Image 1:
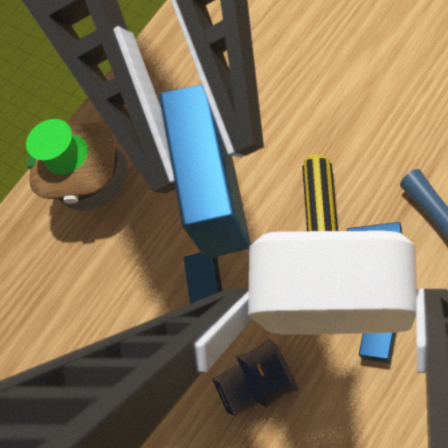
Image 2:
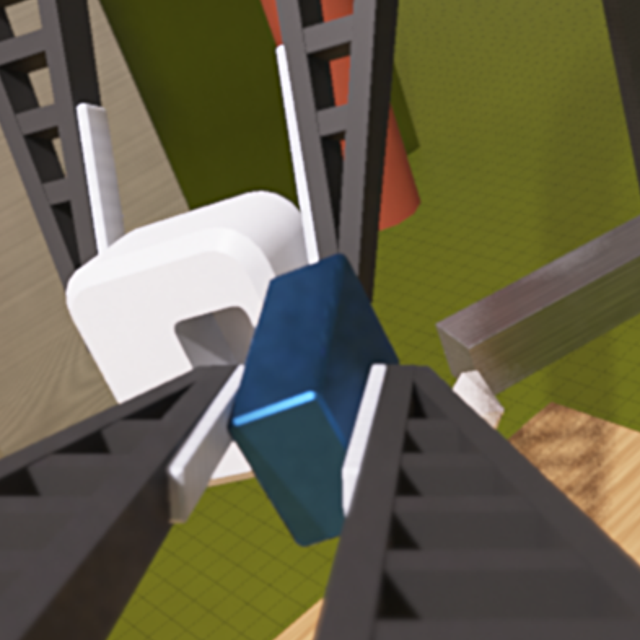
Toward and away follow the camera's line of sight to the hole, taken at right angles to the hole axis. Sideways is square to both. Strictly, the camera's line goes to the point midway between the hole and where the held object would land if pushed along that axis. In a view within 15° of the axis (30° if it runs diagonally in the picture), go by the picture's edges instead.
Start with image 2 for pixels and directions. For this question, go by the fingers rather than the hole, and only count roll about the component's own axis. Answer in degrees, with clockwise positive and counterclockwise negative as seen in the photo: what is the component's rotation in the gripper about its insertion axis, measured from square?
-22.1°
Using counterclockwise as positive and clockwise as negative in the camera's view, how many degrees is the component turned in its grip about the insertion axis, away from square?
+22.1°
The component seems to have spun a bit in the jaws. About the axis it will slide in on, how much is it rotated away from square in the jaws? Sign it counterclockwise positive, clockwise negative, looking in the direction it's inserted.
22.1°
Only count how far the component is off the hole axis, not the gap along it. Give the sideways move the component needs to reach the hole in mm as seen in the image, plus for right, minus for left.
-5.3 mm
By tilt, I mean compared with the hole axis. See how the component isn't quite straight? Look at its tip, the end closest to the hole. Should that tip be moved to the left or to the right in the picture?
Right
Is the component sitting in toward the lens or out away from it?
in
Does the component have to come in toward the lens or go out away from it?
out
